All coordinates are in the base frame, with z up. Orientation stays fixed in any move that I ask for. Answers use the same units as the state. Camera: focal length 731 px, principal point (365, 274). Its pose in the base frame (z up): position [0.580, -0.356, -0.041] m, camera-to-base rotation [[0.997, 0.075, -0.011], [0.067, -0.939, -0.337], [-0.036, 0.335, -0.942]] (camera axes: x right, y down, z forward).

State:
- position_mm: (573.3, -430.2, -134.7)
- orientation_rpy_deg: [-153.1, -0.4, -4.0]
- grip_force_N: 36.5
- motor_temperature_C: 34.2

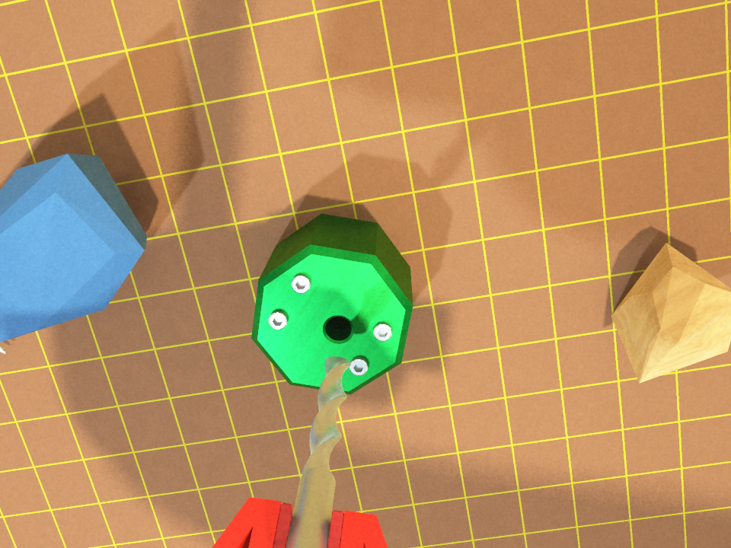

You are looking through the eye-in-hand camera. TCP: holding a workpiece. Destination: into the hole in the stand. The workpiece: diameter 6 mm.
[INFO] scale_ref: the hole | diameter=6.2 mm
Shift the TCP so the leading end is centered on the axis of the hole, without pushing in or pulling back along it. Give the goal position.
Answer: (572.4, -426.0, -134.7)

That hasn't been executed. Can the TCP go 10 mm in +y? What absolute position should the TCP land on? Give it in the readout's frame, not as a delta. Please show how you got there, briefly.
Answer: Now at (573.3, -430.2, -134.7)
Move by (0.0, 10.0, 0.0)
x: 573.3 + 0.0 = 573.3
y: -430.2 + 10.0 = -420.2
z: -134.7 + 0.0 = -134.7
Final answer: (573.3, -420.2, -134.7)
